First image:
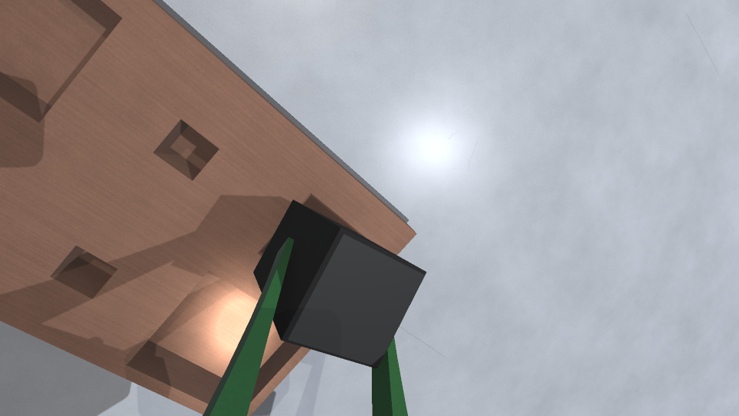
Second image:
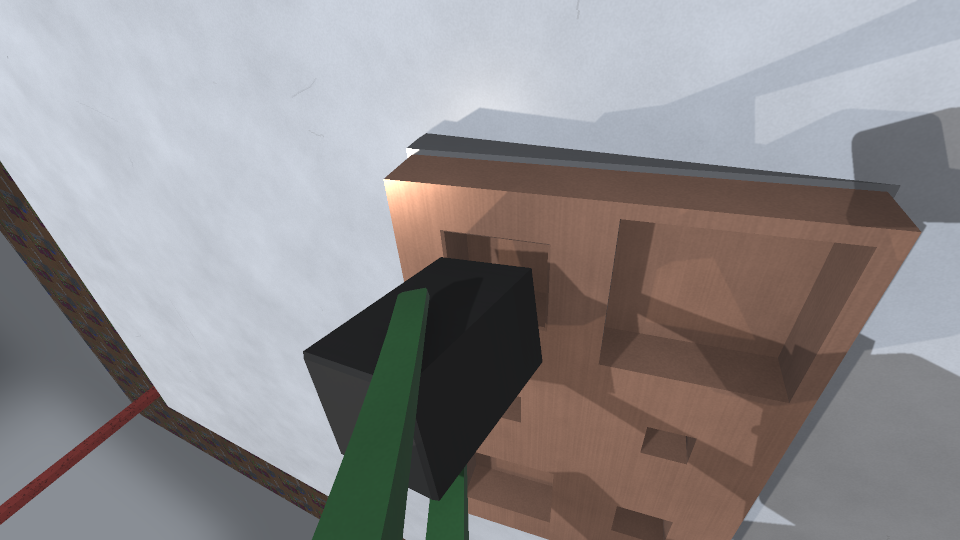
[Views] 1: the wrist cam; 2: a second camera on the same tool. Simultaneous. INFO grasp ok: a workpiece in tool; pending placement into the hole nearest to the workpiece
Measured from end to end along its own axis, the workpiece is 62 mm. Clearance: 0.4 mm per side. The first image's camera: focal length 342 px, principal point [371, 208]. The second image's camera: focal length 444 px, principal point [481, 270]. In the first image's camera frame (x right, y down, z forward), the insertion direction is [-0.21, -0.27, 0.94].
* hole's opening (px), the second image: [495, 282]
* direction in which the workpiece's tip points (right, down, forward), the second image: [0.53, -0.43, 0.73]
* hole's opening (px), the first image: [315, 246]

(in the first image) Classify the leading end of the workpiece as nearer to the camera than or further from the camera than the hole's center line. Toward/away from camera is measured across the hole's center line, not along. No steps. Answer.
nearer

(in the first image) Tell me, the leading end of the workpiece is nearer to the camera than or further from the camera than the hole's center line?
nearer
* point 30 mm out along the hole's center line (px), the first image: [319, 274]
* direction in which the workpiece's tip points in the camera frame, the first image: [-0.44, -0.16, 0.88]
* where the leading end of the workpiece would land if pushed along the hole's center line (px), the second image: [499, 292]
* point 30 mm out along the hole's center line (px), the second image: [466, 340]

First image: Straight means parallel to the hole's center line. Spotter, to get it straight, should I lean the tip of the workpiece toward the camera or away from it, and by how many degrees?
Toward the camera, 4°

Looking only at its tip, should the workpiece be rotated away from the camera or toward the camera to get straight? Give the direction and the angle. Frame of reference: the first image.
Toward the camera, 4°
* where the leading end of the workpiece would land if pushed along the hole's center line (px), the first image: [306, 243]
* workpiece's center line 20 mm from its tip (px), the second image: [460, 337]

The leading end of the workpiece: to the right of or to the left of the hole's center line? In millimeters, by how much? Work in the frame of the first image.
4 mm left
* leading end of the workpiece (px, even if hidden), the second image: [492, 307]
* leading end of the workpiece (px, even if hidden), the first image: [307, 250]

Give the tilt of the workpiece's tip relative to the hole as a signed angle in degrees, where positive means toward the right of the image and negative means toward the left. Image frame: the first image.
-14°

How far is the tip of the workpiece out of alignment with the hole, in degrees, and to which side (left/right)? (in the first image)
14 degrees, left

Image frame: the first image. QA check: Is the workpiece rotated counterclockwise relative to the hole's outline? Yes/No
Yes

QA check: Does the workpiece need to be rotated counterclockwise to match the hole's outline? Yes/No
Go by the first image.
No
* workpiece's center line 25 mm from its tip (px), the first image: [324, 267]
